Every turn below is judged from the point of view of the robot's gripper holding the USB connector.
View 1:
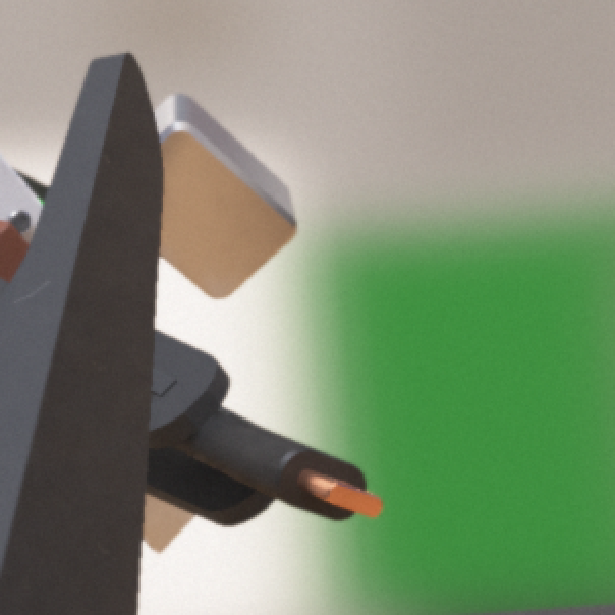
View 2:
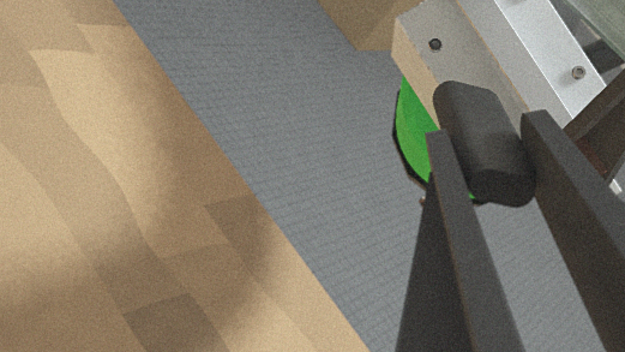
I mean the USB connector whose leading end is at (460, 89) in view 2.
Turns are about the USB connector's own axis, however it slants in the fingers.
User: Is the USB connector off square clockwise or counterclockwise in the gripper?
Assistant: clockwise
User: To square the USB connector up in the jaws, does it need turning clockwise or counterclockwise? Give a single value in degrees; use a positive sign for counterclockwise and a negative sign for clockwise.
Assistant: 26
